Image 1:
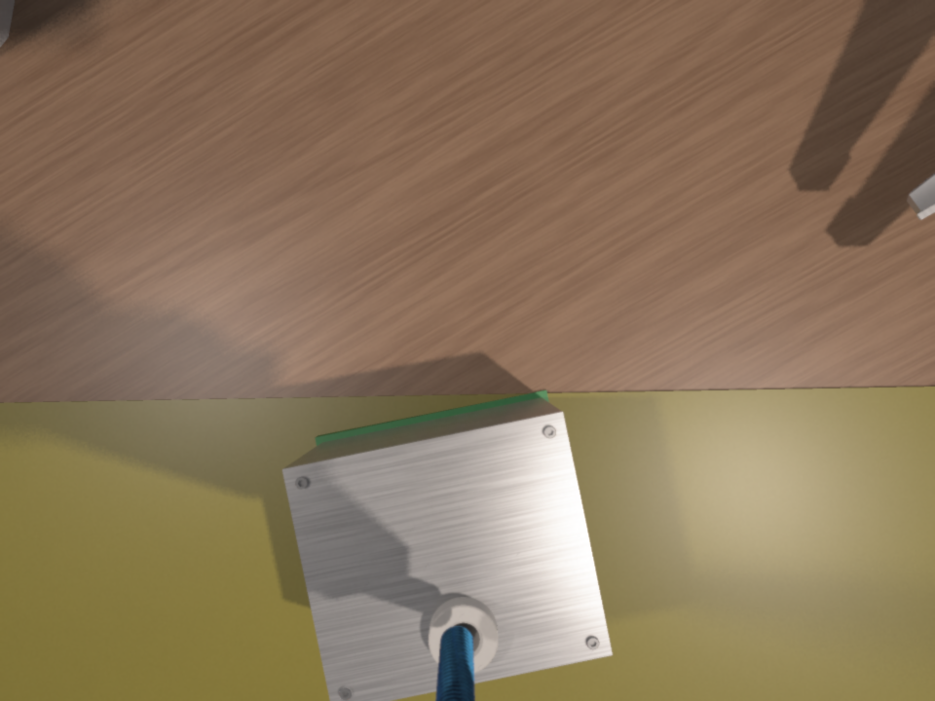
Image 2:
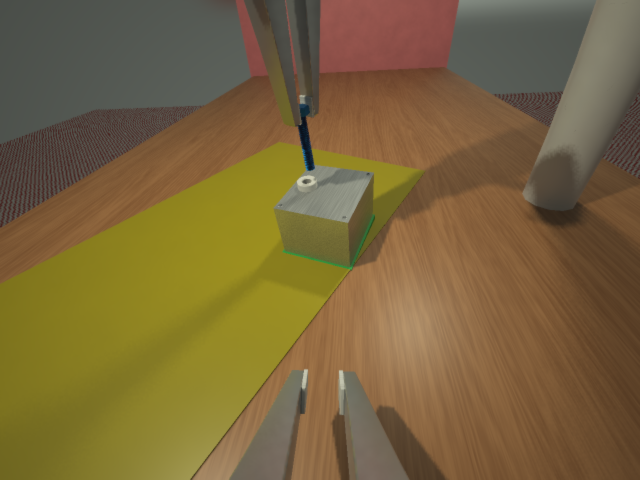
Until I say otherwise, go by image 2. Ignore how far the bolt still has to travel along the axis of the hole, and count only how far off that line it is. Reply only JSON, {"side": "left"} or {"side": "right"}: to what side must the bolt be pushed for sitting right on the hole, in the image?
{"side": "left"}

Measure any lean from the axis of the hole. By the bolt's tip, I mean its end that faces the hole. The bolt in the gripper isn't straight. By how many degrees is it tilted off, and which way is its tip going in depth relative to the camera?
2°, tip toward the camera

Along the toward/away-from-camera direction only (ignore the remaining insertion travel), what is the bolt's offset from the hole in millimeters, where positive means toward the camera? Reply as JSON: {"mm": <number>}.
{"mm": 2.6}

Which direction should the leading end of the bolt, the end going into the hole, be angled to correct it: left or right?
left

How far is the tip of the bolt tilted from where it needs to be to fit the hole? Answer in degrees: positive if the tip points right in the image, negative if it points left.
+2°
